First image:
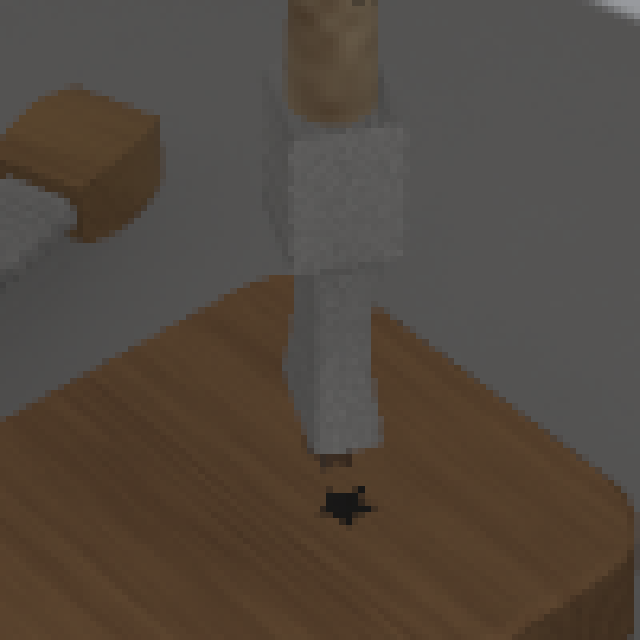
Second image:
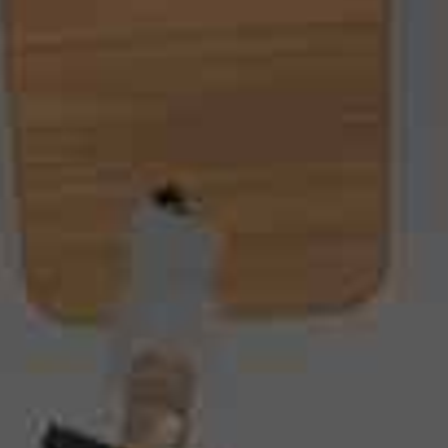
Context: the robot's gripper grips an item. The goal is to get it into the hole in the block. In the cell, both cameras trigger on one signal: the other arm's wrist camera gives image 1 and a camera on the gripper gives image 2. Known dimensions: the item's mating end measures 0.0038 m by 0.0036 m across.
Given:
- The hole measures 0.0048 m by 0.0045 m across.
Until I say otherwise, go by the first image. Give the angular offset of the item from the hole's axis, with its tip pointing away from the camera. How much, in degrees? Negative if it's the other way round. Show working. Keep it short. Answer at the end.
If it were straight, the item would be seen about 47° from end-on
It's seen about 45° from end-on
Its rear end leans 47 - 45 = 2° nearer to the camera, so its tip points further from the camera
Answer: 2
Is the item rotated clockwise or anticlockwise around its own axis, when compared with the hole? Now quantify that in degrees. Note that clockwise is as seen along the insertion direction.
Hard to tell from this view: probably between 36 deg clockwise and 2 deg clockwise. A closer look or another angle would help.
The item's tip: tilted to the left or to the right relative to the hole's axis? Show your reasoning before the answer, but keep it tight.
Tip at (331, 455)
30 mm back along its center line: (331, 142)
If it were straight, that would be at (313, 130)
The difference has a component of 17.8 px to the right
At about 14.81 px/mm, that's 17.8 / 14.81 = 1.2 mm
Its rear end leans asin(1.2 / 30) = 2° that way, so its tip points to the left
Answer: left
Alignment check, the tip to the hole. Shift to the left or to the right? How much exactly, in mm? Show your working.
Tip at (331, 455), hole at (345, 506)
Gap along the axis ≈ 4.8 mm
Pushed straight in, it lands at (334, 501)
Its miss has a component of 11.2 px to the left
Scale that way ≈ 13.14 px/mm
Offset = 11.2 / 13.14 = 0.9 mm
Answer: right, 0.9 mm
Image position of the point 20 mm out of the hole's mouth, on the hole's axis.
(335, 303)
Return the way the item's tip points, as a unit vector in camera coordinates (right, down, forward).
[0.00, 0.65, 0.76]
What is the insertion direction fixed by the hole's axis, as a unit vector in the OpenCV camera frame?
[0.04, 0.69, 0.73]
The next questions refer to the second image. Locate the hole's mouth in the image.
(168, 198)
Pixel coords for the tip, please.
(177, 214)
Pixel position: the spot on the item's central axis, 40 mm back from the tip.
(156, 413)
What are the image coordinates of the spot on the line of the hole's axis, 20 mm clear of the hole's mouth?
(169, 281)
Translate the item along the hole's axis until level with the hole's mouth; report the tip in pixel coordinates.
(176, 195)
